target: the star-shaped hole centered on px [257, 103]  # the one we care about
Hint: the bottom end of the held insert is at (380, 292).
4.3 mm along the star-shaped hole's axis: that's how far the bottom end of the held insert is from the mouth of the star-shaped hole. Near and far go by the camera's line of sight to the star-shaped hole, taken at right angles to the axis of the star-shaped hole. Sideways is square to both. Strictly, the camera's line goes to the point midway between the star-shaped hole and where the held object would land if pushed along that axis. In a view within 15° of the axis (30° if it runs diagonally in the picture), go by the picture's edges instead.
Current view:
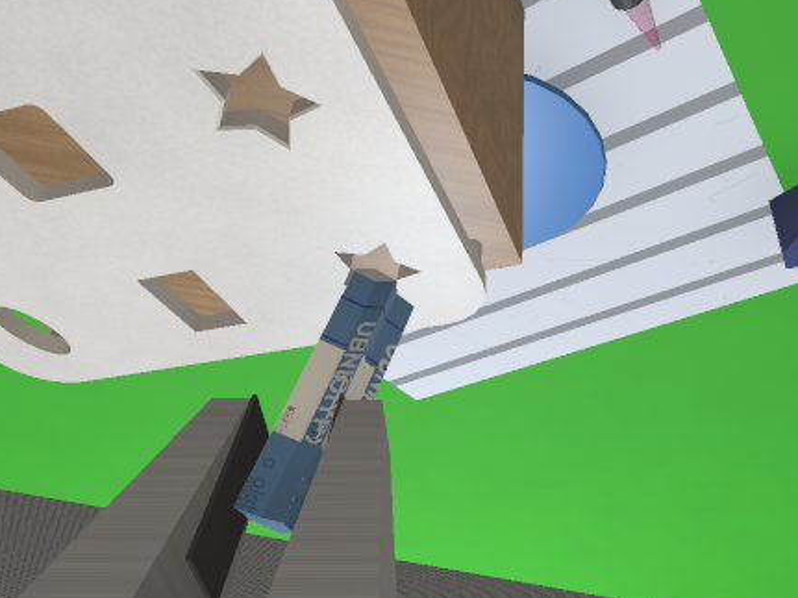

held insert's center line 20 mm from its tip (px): (335, 384)
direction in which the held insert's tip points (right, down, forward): [0.28, -0.80, 0.53]
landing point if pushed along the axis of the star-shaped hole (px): (383, 274)
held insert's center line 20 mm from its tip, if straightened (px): (364, 384)
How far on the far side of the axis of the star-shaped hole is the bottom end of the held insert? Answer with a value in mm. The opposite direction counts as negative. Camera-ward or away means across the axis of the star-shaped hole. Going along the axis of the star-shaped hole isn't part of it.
34.2
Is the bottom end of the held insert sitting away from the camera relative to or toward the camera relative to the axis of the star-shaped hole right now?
away
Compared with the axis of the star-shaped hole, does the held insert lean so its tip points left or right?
right
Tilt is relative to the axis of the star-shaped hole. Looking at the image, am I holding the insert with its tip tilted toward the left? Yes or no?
No
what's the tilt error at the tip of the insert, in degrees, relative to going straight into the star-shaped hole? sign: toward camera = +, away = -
+11°
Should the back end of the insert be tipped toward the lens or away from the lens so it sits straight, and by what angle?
Toward the lens, 11°
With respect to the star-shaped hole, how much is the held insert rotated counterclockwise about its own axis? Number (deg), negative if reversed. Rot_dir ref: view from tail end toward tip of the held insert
-17
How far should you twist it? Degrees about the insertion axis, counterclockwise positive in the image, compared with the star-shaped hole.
+17
